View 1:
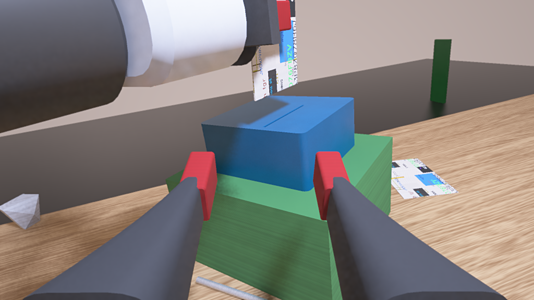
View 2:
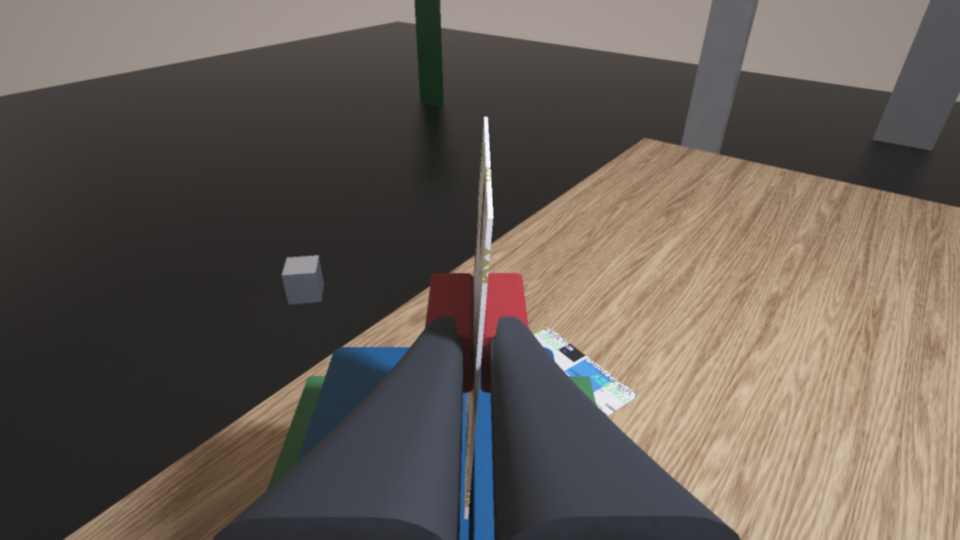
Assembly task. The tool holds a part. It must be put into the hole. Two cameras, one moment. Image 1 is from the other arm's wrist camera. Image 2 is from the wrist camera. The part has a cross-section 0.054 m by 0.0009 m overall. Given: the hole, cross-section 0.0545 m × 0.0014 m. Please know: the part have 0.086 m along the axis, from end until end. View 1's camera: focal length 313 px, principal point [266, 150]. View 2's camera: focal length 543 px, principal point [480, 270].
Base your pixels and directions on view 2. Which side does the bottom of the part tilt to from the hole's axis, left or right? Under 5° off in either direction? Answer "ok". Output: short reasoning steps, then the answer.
Bottom at [467, 434]
50 mm back along its center line: [477, 296]
If it were straight, that would be at [465, 297]
The difference has a component of 11.9 px right
At about 4.1 px/mm, that's 11.9 / 4.1 = 2.9 mm
Its top leans asin(2.9 / 50) = 3° that way, so its bottom points left
So: ok

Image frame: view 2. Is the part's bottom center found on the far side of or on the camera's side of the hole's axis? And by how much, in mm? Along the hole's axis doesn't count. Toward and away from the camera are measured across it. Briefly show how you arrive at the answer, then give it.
View 2: bottom at [467, 434], hole at [471, 460]
View 1: bottom at [277, 91], hole at [285, 115]
Let g be the gap along the axis, d the offset away from view 2's camera, and s the offset to the right in view 2
s ≈ -1.2 mm
In view 2 it looks 7.3 mm out along the axis: 0.61 g + 0.8 d = 7.3
In view 1 it looks 16.6 mm out along the axis: 0.96 g + 0.23 d - 0.14 s = 16.6
Solving: g = 18.3 mm, d = -4.8 mm
So: Camera's side, 4.8 mm

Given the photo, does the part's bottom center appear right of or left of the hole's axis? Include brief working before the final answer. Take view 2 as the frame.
Bottom at [467, 434], hole at [471, 460]
Gap along the axis ≈ 18.2 mm
Pushed straight in, it lands at [468, 473]
Its miss has a component of 3.7 px left
Scale that way ≈ 3.16 px/mm
Offset = 3.7 / 3.16 = 1.2 mm
So: Left

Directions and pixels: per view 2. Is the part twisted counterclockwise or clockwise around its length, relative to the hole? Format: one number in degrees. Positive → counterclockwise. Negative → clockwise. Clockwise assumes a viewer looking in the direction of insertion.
0
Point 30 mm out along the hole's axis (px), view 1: [281, 72]
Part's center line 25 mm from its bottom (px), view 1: [275, 53]
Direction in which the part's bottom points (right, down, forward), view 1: [0.07, 0.92, 0.40]
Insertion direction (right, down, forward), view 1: [0.12, 0.92, 0.37]
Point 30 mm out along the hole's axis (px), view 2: [471, 394]
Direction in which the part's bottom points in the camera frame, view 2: [-0.06, 0.84, 0.54]
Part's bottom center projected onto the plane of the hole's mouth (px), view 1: [280, 116]

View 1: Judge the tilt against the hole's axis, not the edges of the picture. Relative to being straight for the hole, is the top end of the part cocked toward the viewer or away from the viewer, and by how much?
Toward the viewer, 2°

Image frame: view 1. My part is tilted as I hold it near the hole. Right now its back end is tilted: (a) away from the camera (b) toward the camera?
b
